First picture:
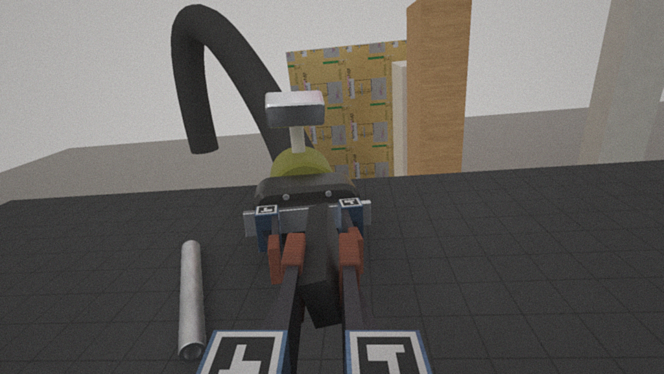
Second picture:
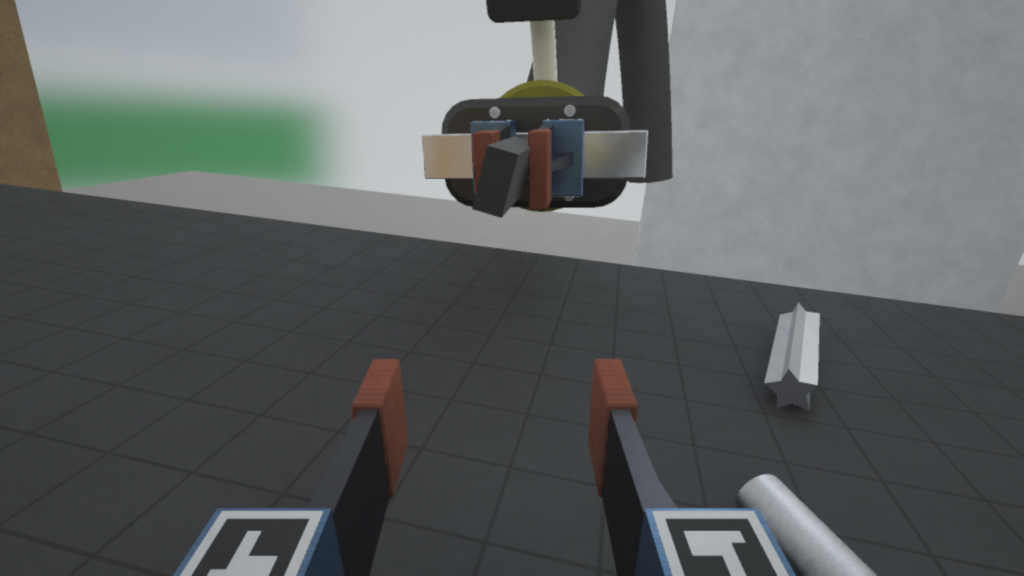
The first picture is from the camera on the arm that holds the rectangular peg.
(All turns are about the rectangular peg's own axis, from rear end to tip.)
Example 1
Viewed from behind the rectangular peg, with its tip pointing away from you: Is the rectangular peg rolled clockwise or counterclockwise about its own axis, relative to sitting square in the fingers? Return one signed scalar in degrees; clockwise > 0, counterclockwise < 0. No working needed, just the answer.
-16
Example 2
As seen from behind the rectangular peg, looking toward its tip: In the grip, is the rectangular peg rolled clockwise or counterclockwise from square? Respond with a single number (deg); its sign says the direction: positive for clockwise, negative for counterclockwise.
-16
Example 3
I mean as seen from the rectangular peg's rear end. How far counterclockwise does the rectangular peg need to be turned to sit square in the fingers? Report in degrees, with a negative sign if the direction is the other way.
-16
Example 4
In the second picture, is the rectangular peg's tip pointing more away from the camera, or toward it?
toward
